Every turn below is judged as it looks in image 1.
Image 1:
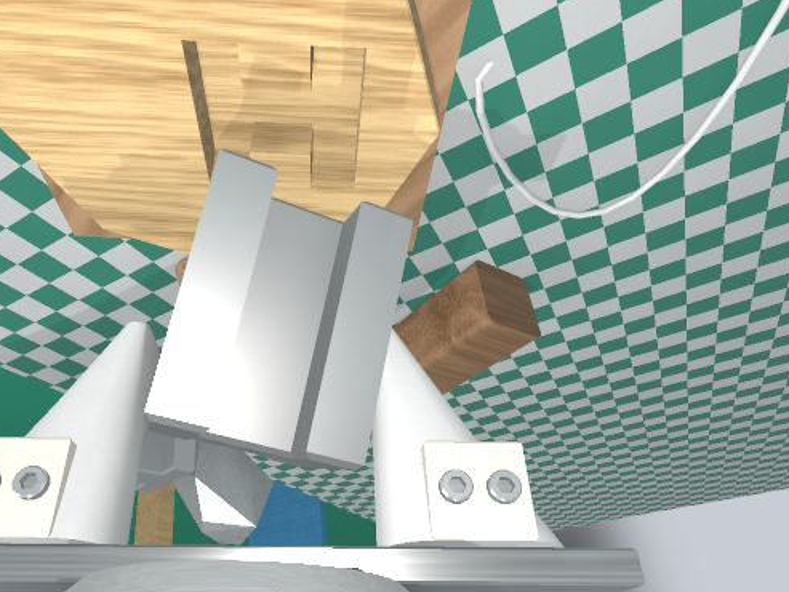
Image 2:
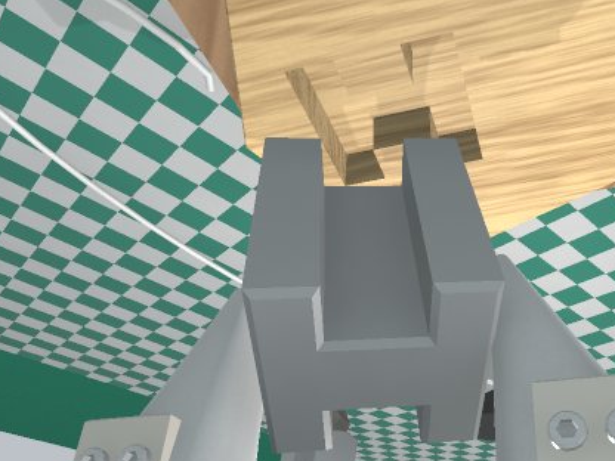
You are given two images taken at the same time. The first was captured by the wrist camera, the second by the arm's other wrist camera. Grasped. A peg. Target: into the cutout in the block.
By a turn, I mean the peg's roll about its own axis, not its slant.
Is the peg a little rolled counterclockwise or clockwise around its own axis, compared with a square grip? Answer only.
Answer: clockwise
